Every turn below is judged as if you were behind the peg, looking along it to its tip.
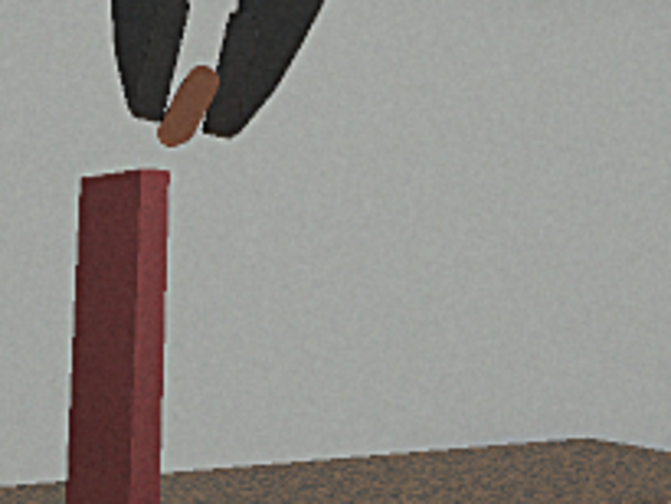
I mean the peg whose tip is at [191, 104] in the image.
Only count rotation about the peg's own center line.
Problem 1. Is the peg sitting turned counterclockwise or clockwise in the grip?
Counterclockwise
